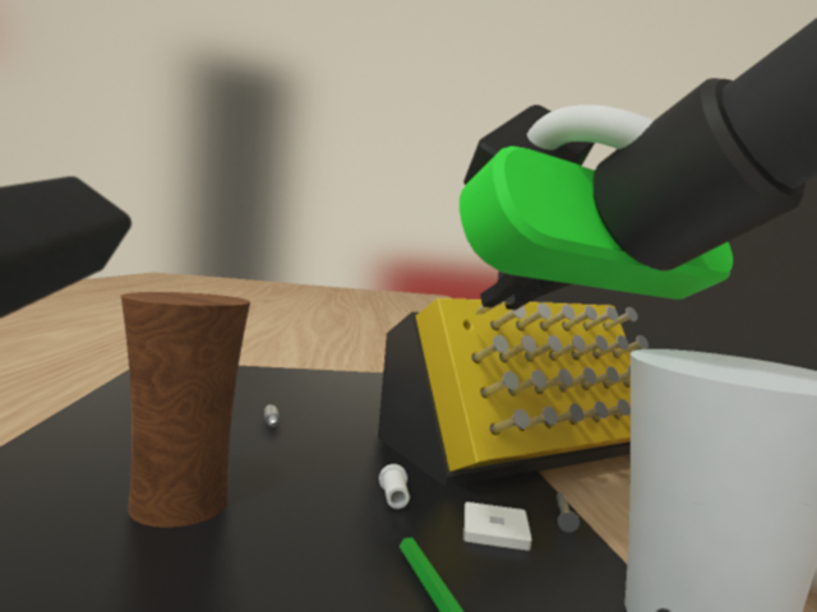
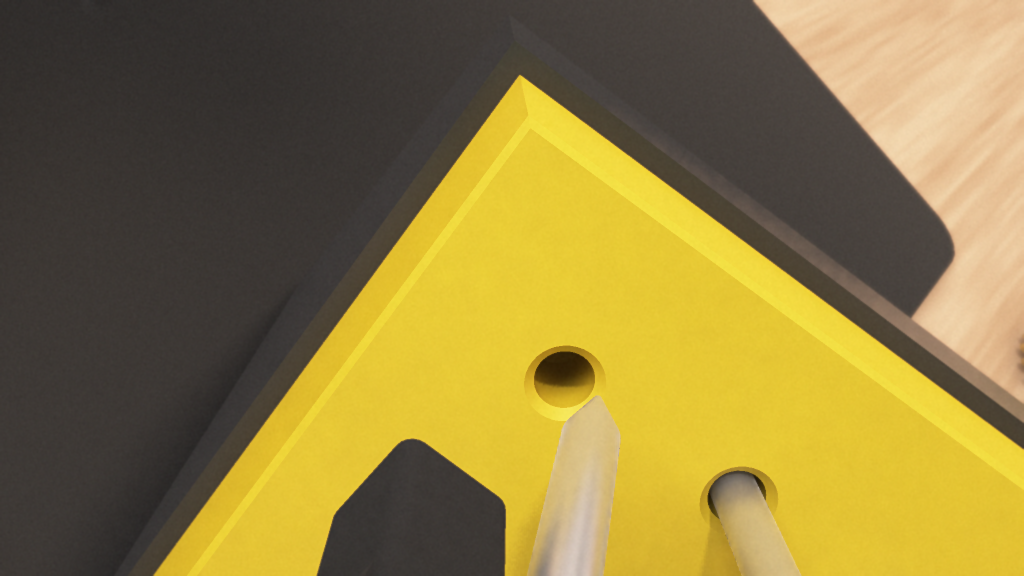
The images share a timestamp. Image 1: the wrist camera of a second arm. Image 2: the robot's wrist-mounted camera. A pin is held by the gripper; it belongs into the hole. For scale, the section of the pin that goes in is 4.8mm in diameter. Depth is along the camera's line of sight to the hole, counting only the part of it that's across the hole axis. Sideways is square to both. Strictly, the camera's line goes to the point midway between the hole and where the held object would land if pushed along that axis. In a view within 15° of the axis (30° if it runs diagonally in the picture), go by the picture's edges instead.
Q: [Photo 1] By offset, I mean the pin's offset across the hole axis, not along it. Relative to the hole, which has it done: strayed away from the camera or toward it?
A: away

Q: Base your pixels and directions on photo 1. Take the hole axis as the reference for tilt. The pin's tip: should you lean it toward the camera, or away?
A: toward

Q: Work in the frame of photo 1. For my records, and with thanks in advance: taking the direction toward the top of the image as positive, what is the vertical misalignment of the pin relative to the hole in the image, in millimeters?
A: +3 mm

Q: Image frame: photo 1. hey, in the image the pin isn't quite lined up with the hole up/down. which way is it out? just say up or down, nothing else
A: up

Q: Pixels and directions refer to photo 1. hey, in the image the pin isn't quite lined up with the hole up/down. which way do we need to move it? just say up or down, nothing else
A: down

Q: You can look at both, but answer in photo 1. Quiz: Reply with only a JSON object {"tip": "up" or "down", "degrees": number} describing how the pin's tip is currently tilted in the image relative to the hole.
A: {"tip": "up", "degrees": 3}

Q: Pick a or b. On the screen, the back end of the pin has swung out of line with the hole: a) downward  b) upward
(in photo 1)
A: a
